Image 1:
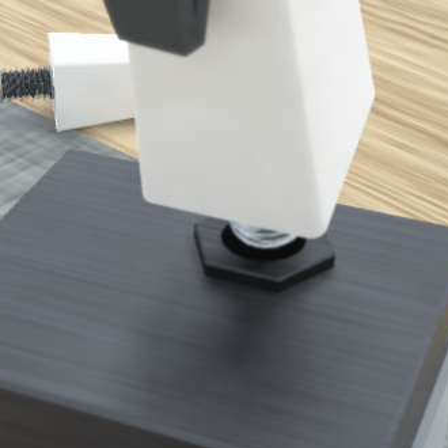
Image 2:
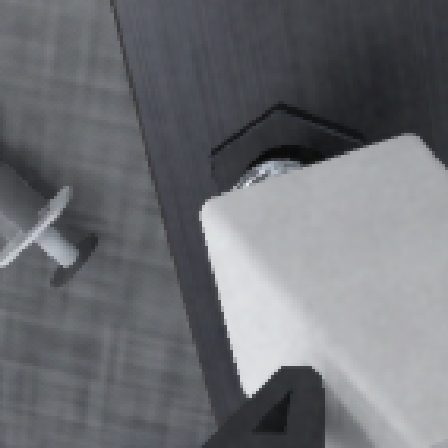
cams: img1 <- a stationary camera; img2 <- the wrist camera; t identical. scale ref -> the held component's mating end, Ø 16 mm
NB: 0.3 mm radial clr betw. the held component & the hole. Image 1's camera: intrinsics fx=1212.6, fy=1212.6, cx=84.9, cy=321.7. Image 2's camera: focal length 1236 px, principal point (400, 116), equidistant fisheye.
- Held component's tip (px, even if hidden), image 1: (268, 215)
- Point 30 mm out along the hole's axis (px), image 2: (274, 294)
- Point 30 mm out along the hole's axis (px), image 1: (273, 97)
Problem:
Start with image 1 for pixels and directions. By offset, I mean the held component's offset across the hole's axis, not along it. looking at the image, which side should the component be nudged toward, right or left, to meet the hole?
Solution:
left
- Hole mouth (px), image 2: (292, 190)
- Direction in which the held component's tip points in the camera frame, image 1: [0.21, 0.47, 0.86]
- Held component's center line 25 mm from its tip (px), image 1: (258, 139)
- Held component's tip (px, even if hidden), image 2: (273, 202)
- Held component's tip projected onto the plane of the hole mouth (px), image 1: (267, 230)
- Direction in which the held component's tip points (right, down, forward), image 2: [-0.43, -0.33, 0.84]
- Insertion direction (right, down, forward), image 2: [0.01, -0.43, 0.90]
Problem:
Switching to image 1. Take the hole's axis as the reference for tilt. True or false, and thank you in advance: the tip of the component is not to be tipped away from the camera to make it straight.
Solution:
True
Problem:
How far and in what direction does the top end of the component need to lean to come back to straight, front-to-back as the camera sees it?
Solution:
25.5° away from the camera
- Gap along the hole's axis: 3.4 mm
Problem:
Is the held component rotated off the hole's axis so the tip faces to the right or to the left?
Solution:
Right
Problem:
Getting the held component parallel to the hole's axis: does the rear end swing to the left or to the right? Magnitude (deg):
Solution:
6.6° right
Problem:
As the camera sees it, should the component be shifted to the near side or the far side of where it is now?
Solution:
the near side
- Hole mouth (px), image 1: (263, 237)
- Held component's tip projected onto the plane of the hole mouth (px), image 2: (275, 192)
